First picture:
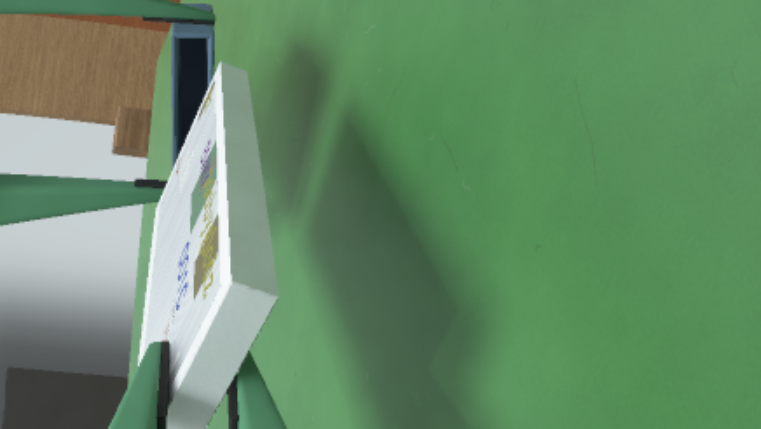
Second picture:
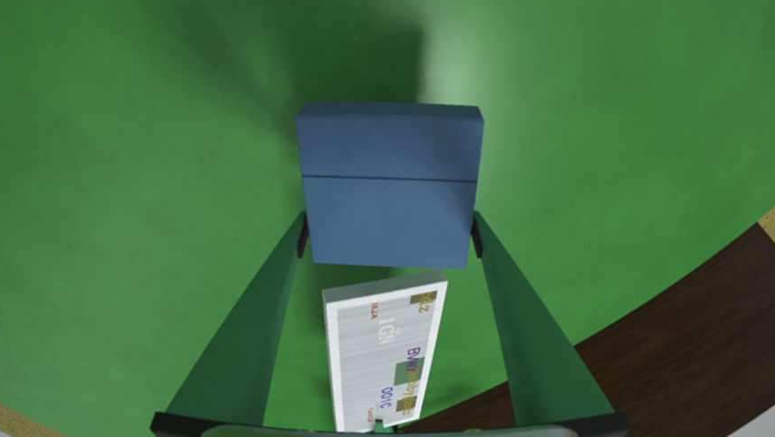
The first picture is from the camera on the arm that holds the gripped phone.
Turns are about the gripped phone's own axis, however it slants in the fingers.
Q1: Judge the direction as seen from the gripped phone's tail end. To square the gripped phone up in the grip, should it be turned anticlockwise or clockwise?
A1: Anticlockwise
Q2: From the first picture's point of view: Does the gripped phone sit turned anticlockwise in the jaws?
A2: No
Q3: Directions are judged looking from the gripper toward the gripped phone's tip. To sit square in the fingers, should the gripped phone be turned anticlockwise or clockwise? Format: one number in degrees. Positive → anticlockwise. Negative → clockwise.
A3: 22
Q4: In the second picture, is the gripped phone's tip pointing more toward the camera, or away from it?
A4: Toward
